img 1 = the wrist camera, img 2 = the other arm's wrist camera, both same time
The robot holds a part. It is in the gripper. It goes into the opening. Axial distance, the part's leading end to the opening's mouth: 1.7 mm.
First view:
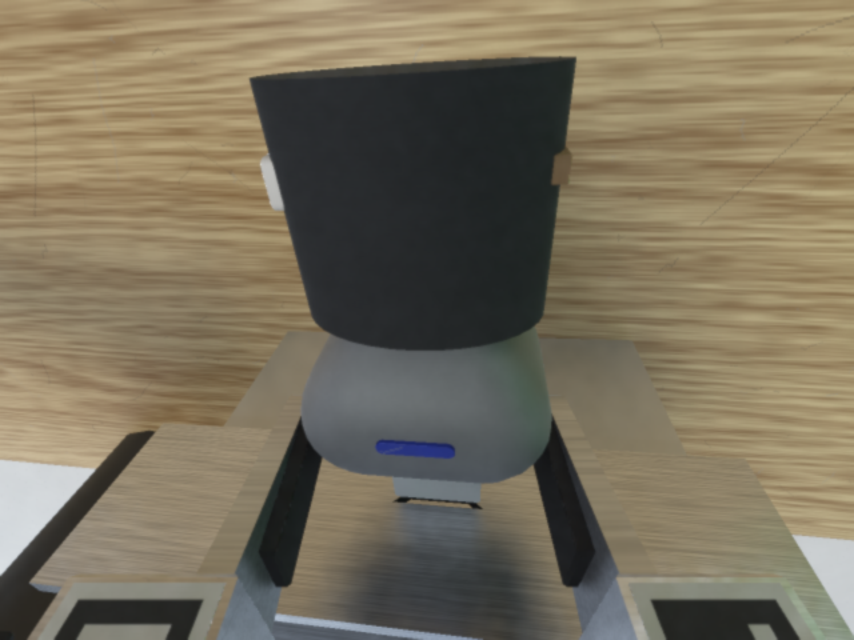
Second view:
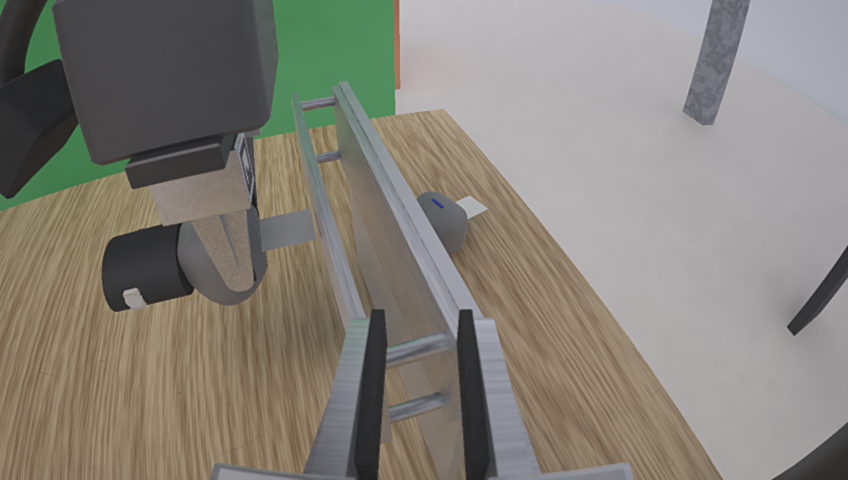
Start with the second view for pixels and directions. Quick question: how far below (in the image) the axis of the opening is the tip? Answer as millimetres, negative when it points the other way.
0.0
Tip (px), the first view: [437, 494]
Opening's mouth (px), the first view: [437, 499]
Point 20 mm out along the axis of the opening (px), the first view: [433, 440]
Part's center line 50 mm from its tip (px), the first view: [424, 302]
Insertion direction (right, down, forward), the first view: [0.06, 0.82, 0.57]
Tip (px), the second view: [313, 225]
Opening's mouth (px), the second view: [318, 224]
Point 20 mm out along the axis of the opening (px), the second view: [265, 236]
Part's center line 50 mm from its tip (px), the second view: [185, 255]
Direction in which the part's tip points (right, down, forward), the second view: [0.94, -0.22, 0.26]
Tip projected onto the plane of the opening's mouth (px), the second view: [318, 224]
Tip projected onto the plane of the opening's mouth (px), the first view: [438, 498]
